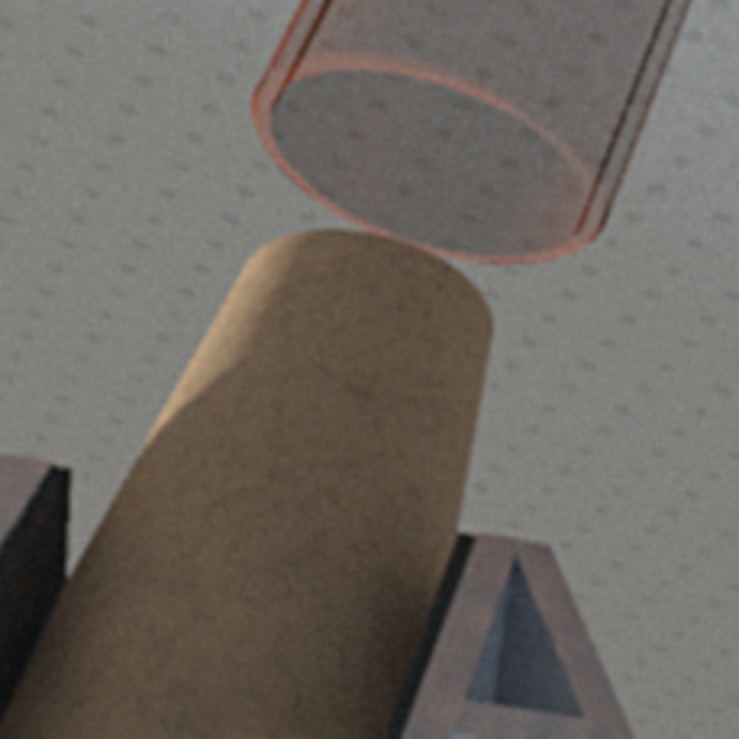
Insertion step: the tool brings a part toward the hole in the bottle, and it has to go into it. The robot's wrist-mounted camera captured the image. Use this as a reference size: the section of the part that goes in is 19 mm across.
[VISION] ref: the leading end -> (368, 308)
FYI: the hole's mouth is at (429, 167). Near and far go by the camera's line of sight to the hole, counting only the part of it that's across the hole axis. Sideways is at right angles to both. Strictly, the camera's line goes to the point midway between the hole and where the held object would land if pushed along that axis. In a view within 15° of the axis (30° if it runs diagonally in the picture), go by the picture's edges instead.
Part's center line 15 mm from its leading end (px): (288, 528)
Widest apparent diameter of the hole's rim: 332 px
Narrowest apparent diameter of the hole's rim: 157 px
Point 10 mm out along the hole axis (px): (367, 306)
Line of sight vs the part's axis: 56°
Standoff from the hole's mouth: 10.2 mm
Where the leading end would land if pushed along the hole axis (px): (432, 165)
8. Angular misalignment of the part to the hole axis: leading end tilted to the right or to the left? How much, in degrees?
Left, 3°
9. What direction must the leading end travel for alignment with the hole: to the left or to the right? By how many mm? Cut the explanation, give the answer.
Left, 0.1 mm
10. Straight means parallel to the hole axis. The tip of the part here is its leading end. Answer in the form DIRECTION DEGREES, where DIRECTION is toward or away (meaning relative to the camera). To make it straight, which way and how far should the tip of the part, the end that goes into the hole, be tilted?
toward 9
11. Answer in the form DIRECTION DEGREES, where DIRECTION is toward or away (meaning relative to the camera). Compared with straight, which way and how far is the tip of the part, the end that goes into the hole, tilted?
away 9
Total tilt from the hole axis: 9°
